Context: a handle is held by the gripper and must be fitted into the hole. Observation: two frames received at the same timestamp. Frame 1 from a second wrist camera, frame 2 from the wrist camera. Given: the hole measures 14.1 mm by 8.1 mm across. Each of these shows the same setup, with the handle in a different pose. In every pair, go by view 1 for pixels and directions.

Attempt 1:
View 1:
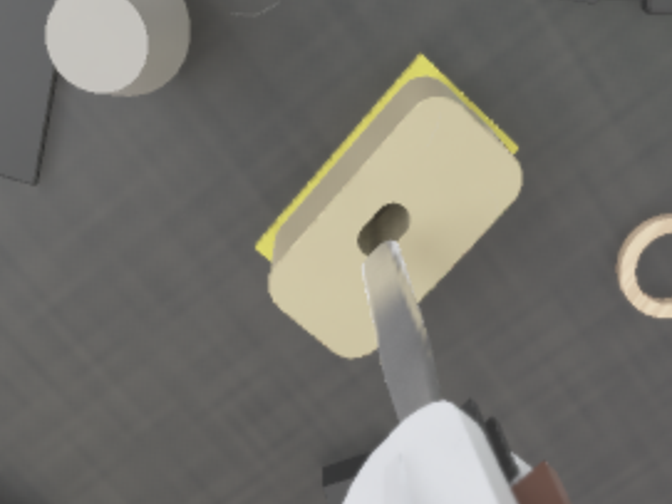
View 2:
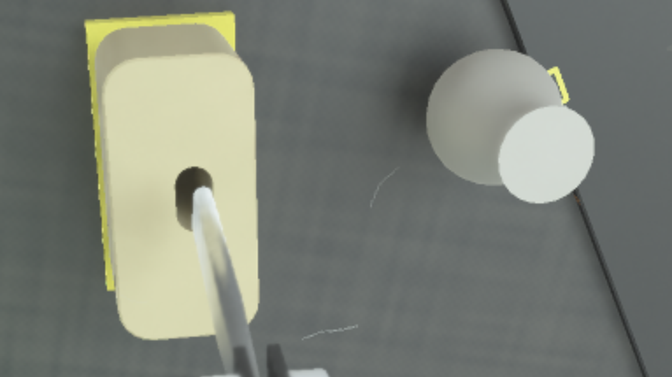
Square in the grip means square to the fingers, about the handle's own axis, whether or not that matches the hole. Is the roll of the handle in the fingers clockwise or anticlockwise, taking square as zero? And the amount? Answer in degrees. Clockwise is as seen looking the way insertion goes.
5.4° clockwise
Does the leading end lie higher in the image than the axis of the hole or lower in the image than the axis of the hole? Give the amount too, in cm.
0.19 cm lower
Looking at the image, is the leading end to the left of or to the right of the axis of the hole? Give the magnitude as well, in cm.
0.17 cm left
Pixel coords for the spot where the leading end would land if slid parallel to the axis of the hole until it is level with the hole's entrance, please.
(376, 238)

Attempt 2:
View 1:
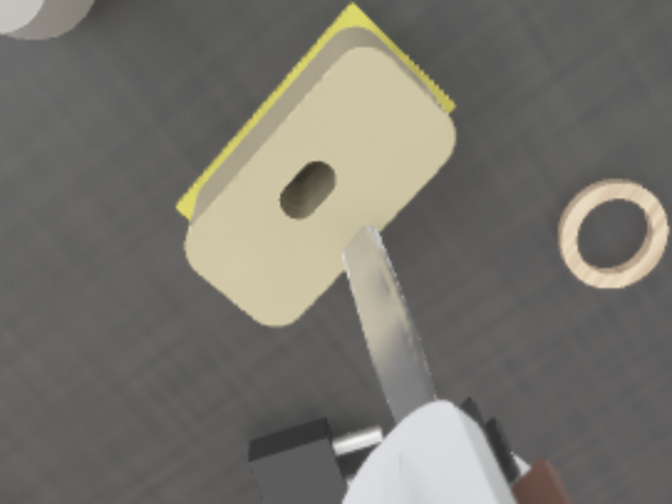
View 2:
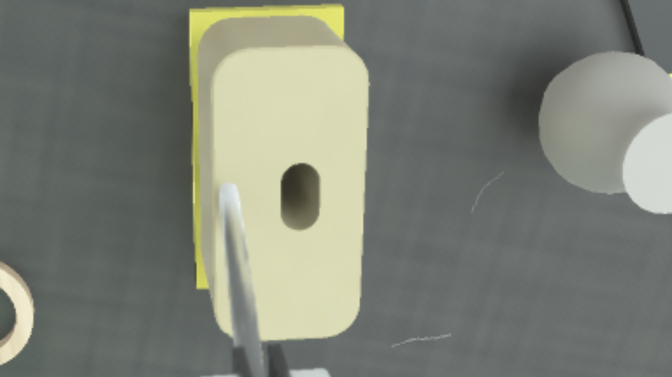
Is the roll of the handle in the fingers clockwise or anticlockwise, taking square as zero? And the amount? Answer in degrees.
0.0°
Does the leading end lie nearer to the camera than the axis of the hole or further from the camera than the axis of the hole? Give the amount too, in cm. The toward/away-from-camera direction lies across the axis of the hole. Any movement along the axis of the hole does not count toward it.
1.17 cm further
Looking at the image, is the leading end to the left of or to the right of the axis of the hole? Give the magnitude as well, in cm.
0.91 cm right
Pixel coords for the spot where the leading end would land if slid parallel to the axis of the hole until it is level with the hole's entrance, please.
(357, 236)
